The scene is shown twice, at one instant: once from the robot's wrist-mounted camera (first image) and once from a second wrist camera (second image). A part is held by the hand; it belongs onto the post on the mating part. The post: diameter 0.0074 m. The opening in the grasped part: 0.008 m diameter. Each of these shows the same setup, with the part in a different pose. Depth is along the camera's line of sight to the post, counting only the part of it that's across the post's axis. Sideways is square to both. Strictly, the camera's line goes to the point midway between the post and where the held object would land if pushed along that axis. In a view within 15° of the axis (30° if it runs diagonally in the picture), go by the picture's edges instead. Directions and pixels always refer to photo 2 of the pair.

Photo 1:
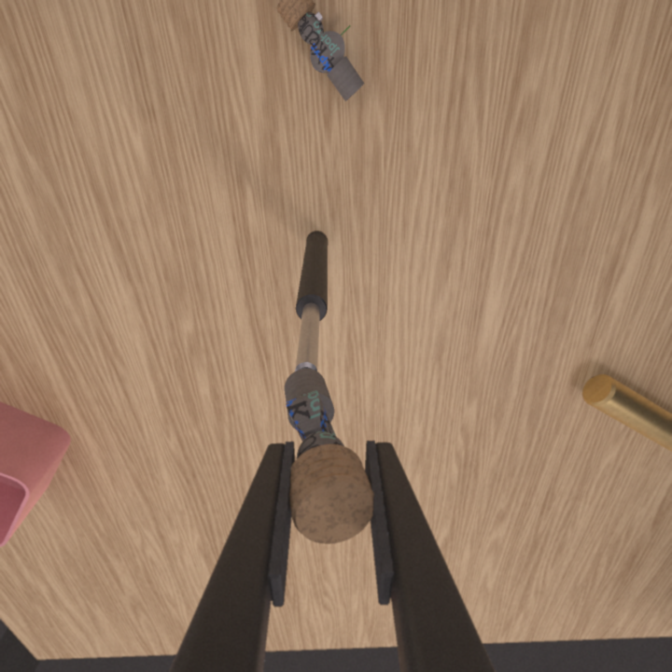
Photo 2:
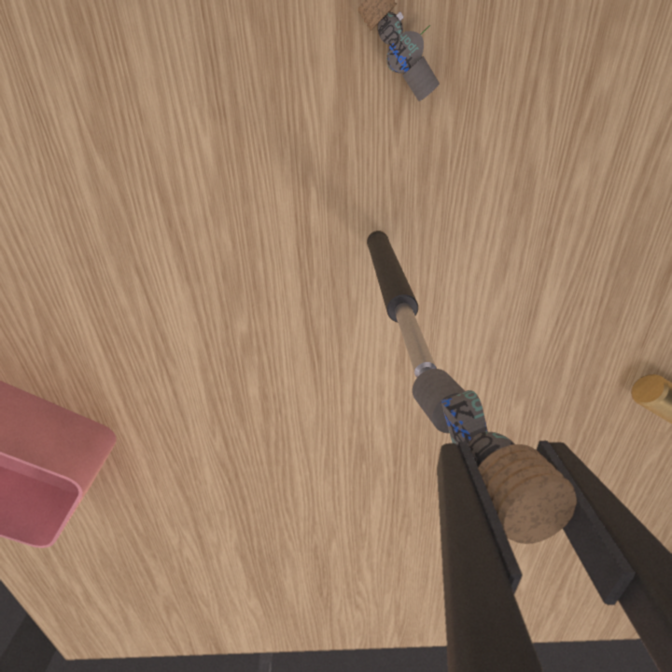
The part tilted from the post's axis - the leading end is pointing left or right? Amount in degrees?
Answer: Left, 12.3 degrees
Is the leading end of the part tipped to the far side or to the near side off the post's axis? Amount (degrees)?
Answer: Far side, 4.3 degrees
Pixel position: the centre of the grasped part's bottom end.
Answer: (431,386)

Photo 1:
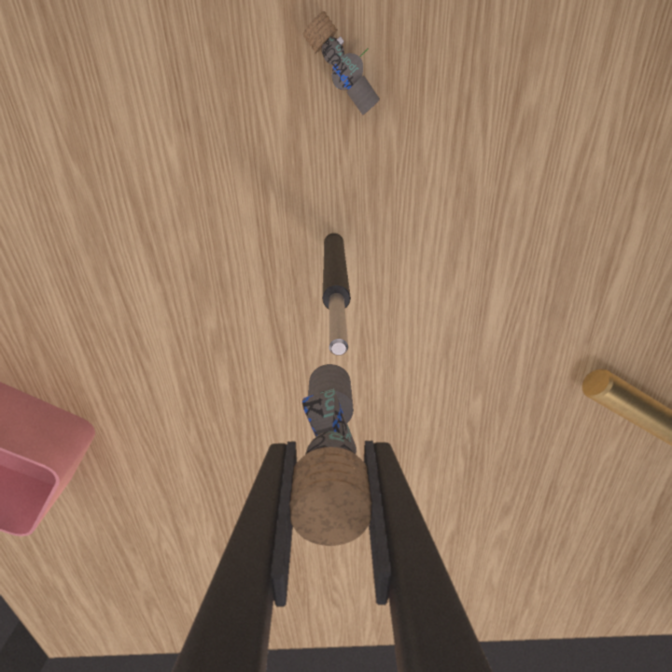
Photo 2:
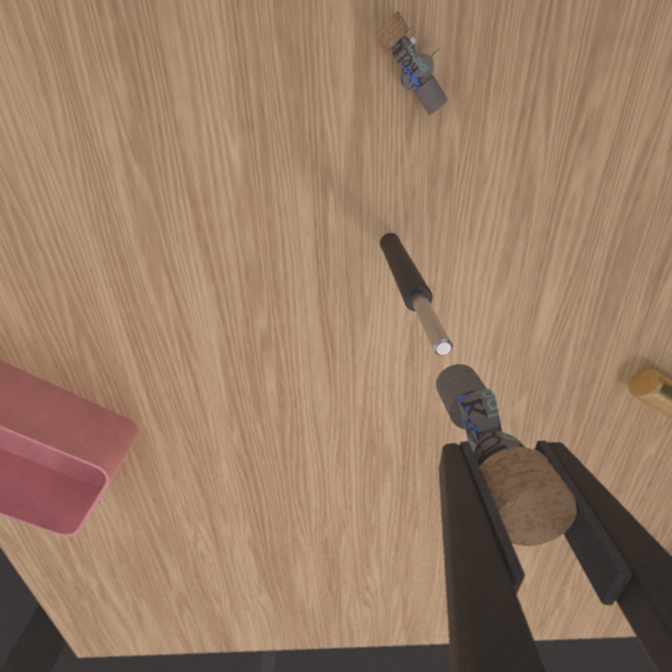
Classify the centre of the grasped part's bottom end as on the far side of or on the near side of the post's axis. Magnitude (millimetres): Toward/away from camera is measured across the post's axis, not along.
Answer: Near side, 5 mm
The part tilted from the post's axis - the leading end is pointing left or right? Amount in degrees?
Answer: Left, 2.4 degrees
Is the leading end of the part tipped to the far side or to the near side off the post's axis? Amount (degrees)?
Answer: Far side, 4.2 degrees
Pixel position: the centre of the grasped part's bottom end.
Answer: (456,382)

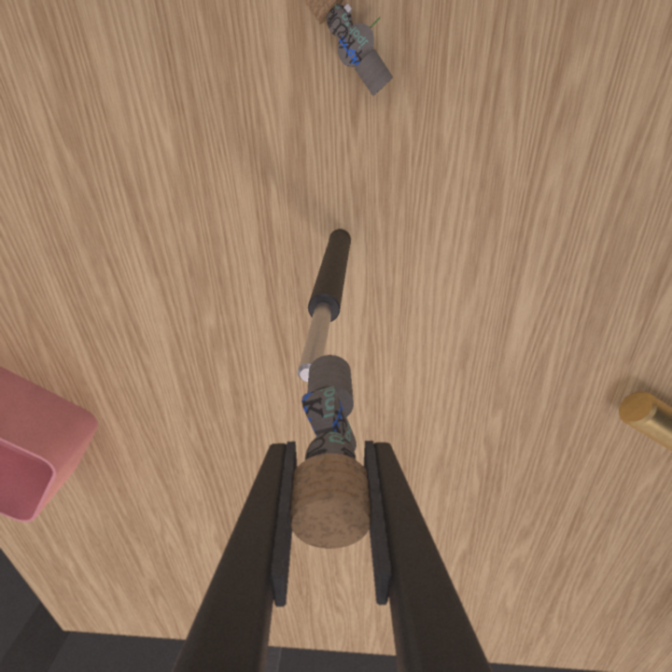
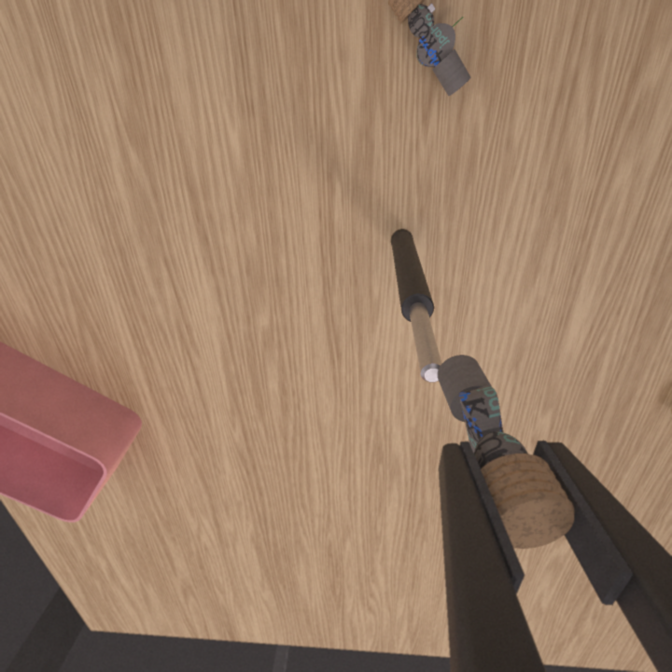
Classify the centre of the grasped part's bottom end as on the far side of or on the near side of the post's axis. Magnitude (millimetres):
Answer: 0 mm
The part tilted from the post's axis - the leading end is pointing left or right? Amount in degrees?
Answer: Left, 5.1 degrees
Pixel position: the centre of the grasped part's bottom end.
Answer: (458,372)

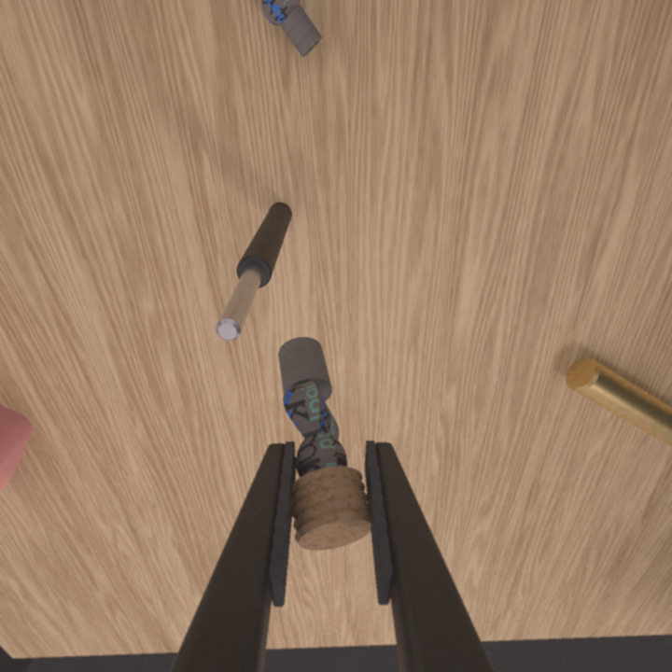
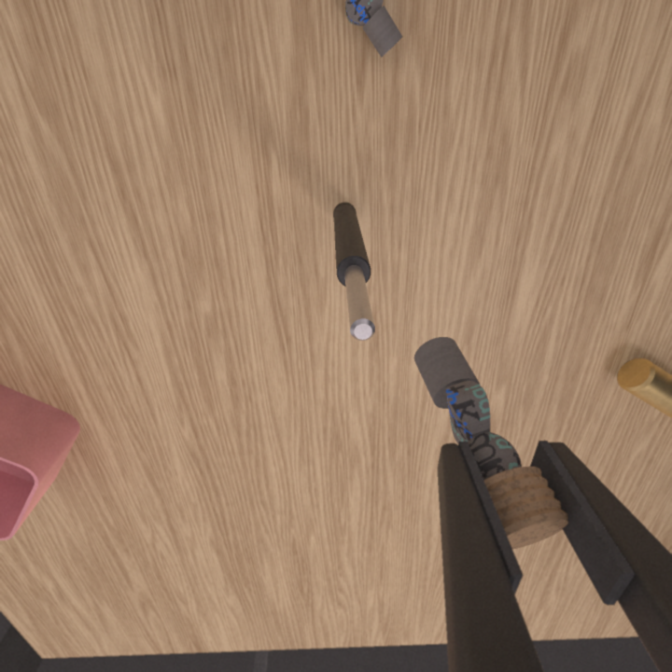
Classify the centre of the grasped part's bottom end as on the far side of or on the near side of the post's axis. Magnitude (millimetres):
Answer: Far side, 12 mm
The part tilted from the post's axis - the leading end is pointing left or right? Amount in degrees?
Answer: Left, 5.4 degrees
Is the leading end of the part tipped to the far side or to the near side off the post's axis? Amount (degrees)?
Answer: Near side, 17.6 degrees
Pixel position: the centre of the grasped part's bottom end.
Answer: (435,351)

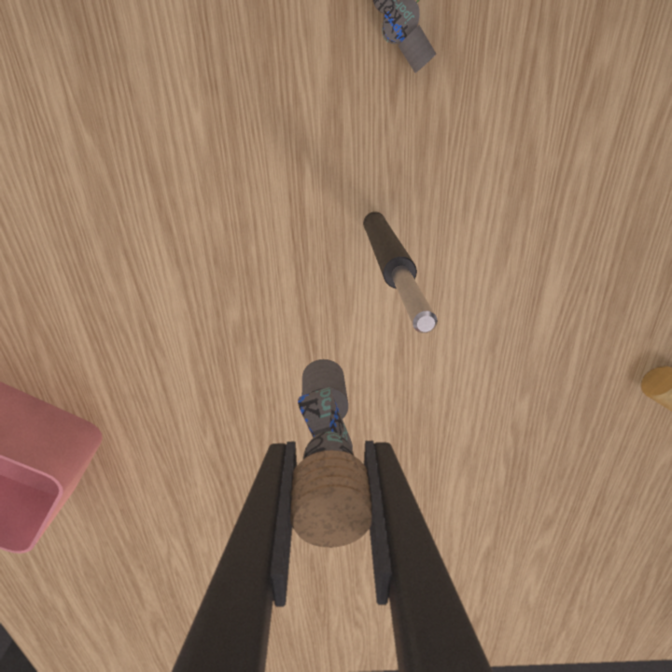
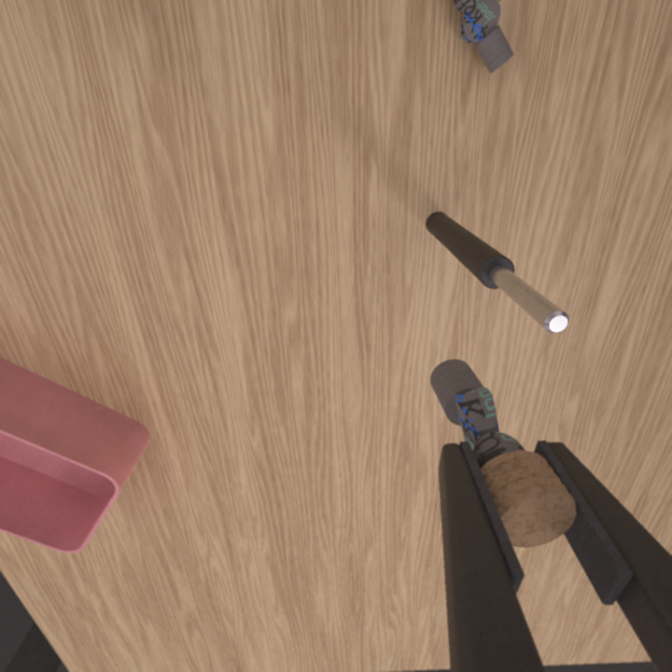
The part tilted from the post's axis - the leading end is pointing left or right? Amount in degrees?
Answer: Left, 2.2 degrees
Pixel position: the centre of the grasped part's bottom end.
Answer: (450,376)
